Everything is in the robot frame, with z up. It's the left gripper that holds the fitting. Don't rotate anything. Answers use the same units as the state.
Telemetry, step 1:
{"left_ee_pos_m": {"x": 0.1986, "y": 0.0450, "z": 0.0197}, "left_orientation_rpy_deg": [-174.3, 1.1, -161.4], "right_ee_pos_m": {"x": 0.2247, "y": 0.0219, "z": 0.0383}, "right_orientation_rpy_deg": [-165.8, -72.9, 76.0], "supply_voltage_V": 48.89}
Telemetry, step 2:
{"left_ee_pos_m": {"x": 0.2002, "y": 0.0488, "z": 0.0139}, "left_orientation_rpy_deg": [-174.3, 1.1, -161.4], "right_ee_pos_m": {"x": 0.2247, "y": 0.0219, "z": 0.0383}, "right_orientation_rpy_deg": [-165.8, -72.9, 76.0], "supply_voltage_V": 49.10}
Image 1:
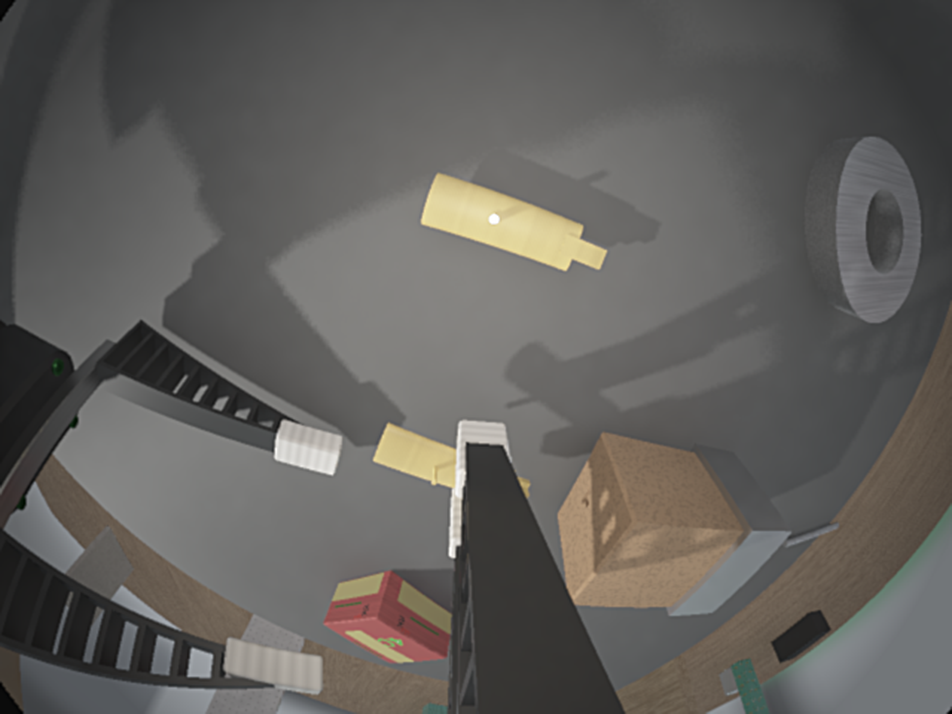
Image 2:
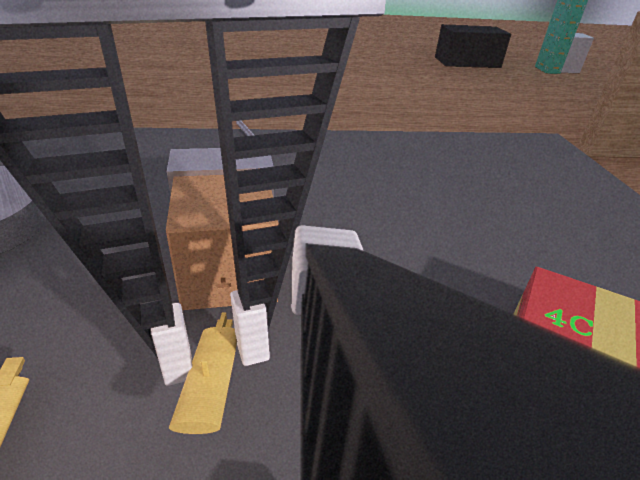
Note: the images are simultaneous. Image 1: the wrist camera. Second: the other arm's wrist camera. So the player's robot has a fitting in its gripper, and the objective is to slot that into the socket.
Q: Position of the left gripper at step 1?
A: {"x": 0.1986, "y": 0.0450, "z": 0.0197}
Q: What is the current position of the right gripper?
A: {"x": 0.2247, "y": 0.0219, "z": 0.0383}
